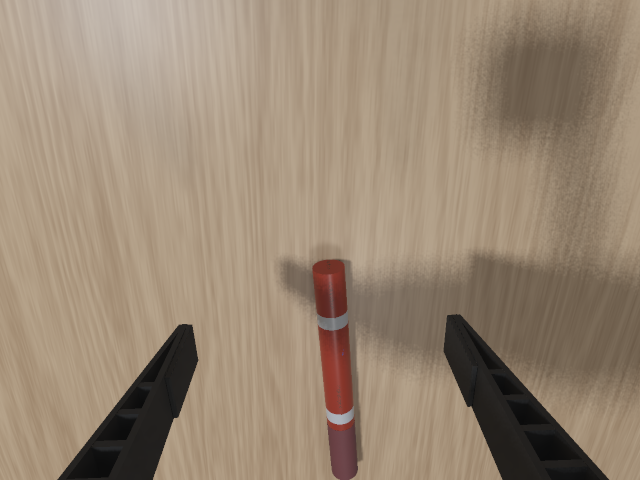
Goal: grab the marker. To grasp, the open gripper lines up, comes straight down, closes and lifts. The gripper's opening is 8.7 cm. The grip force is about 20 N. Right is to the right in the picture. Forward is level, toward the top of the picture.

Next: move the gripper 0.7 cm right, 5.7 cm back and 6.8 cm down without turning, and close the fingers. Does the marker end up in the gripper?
Yes.

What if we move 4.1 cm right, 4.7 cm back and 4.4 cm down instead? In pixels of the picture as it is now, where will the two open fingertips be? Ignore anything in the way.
(314, 365) and (494, 358)

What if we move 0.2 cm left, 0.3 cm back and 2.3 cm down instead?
(205, 312) and (424, 304)

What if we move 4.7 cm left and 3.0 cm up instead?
(8, 406) and (311, 395)

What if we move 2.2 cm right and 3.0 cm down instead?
(266, 297) and (478, 289)
